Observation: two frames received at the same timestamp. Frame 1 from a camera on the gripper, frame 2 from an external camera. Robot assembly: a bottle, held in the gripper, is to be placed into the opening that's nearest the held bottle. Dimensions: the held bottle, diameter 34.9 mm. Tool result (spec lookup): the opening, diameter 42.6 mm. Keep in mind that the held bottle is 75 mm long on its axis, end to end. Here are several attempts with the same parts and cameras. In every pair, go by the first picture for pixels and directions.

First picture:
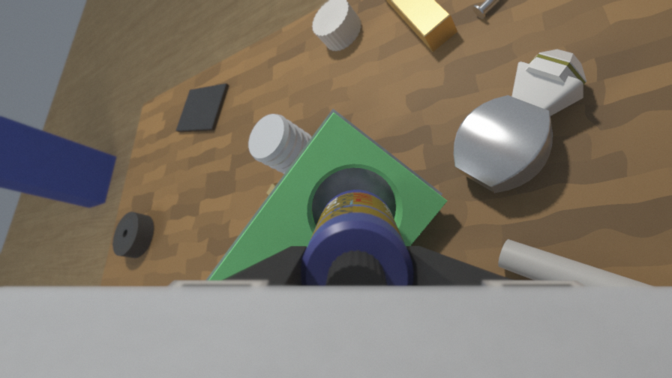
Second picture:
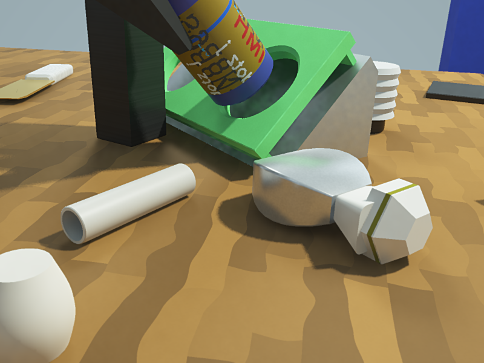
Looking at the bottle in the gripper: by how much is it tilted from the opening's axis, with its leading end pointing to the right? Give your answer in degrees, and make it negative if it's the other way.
+3
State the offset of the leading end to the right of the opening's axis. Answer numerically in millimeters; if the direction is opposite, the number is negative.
+0.8
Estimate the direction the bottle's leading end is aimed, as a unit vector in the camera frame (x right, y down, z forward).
[0.06, -0.15, 0.99]

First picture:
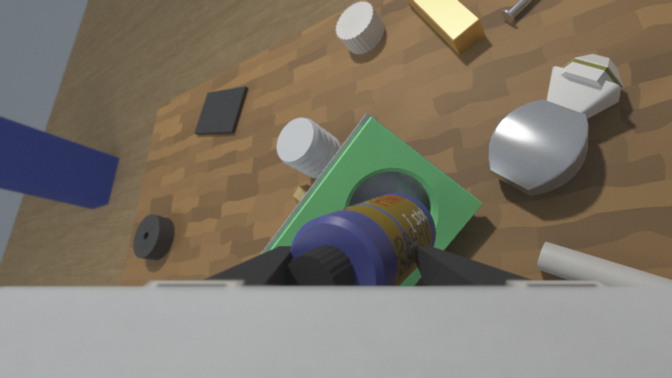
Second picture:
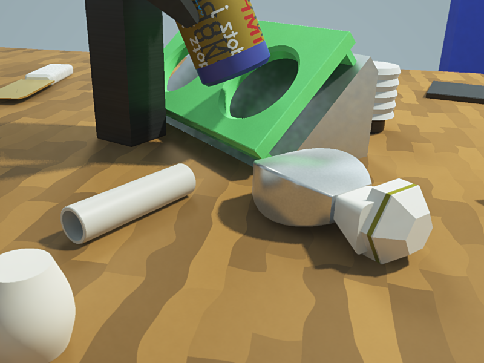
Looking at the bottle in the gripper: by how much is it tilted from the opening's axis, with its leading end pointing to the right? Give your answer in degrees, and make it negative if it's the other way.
+30
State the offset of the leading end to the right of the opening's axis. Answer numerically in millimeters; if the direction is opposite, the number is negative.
+2.4
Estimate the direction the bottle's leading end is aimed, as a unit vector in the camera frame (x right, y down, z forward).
[0.50, -0.11, 0.86]

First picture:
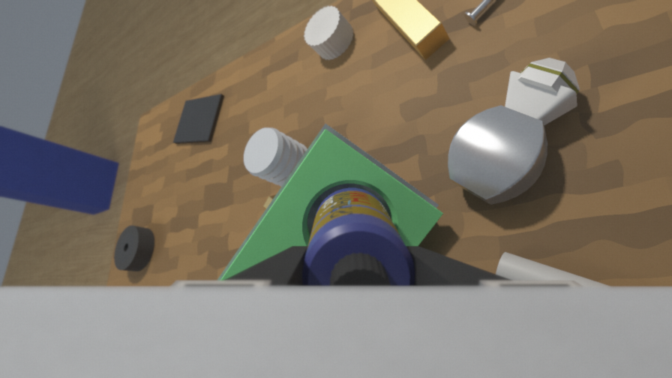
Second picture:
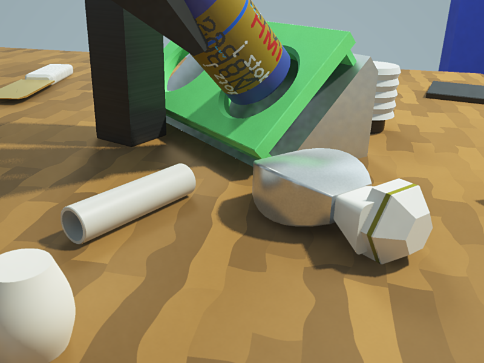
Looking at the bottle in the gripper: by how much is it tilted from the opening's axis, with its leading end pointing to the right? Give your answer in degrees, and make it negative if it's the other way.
0
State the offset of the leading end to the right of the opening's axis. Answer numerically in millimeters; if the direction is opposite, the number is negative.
+0.9
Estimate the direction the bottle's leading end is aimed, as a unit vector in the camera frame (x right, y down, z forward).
[0.01, -0.18, 0.98]

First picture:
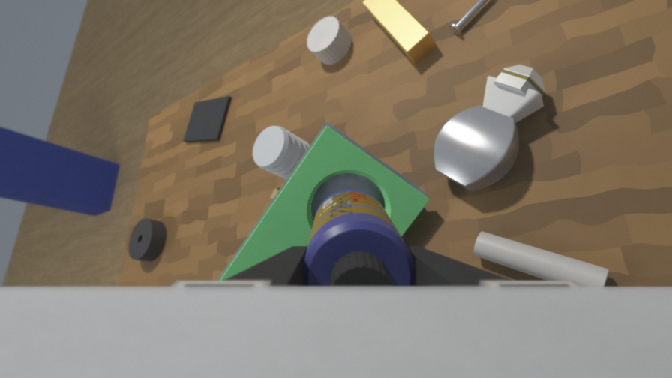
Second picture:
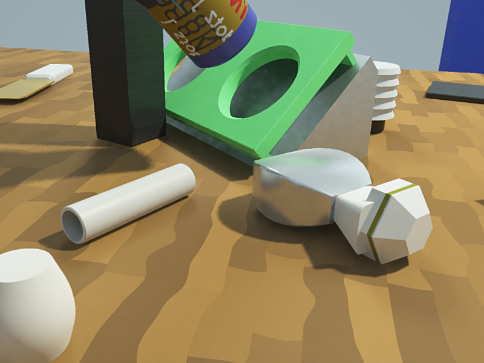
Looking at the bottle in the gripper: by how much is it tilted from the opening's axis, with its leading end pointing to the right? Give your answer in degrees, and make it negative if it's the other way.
0
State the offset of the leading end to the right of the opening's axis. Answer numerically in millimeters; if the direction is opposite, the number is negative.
0.0
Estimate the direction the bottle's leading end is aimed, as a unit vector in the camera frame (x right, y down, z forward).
[0.00, -0.16, 0.99]
